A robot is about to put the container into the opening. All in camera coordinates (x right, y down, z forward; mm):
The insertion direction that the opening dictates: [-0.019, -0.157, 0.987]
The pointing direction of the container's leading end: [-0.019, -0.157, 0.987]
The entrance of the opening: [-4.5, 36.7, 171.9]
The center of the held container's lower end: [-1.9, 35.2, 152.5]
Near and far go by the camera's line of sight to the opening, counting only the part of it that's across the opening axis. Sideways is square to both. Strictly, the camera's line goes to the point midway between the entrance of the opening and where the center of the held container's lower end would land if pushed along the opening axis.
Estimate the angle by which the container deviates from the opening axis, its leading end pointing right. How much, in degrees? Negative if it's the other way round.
0

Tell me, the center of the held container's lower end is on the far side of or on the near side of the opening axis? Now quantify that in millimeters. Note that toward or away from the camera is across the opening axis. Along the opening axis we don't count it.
4.6 mm to the near side

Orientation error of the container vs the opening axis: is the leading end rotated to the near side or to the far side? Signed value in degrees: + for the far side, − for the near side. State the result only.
0
